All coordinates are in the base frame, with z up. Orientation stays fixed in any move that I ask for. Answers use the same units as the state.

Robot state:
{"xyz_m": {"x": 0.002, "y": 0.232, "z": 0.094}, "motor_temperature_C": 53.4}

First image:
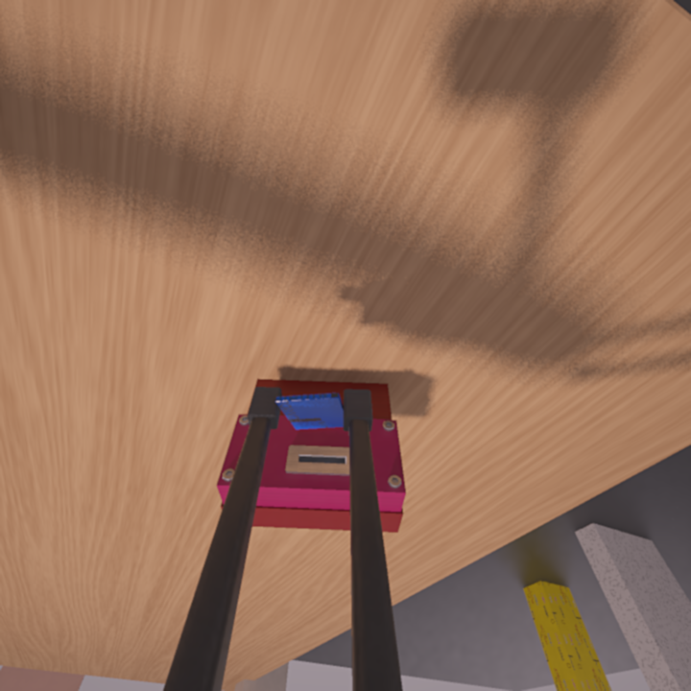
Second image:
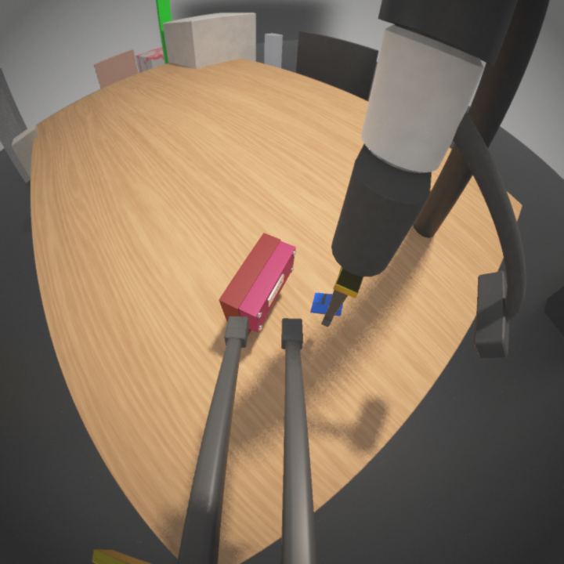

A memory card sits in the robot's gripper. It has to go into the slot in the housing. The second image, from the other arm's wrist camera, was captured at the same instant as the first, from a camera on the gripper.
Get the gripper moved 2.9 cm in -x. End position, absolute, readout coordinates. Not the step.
{"x": -0.027, "y": 0.232, "z": 0.094}
